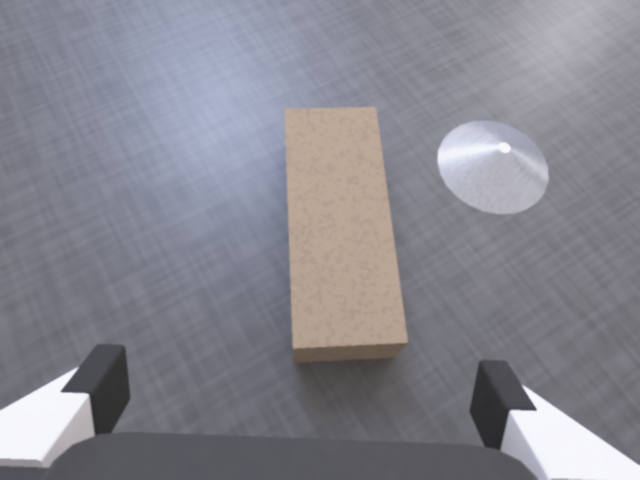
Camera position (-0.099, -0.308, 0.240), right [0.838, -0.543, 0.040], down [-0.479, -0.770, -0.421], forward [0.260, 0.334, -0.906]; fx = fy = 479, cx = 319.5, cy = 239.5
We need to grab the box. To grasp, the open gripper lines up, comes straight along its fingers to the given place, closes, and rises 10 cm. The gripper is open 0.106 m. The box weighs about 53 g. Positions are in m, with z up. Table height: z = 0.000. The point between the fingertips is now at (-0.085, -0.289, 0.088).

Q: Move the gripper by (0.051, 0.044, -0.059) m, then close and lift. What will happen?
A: It's held firmly, and lifts cleanly.
